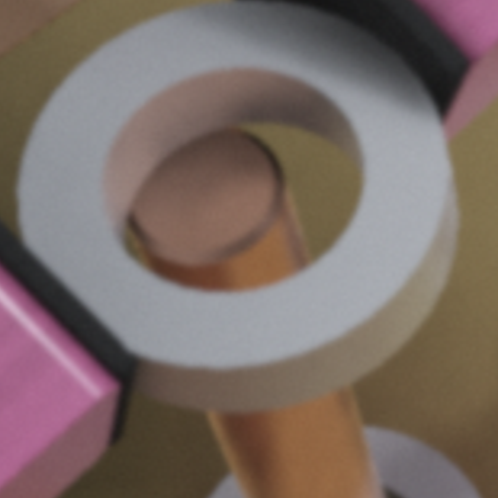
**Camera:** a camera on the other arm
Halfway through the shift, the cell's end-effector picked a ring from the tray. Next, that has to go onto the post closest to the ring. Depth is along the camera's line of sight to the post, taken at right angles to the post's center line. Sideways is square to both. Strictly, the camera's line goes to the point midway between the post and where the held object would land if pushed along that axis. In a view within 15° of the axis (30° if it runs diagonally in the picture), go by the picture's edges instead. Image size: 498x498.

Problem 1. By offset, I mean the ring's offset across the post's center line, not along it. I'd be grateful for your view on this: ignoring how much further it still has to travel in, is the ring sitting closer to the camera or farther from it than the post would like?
closer
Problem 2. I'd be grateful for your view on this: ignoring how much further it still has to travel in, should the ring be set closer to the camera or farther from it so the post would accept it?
farther
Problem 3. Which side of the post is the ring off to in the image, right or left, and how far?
Right, 2 mm
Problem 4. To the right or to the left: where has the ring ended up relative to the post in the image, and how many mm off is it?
To the right, 2 mm
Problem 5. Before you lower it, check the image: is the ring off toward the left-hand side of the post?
No
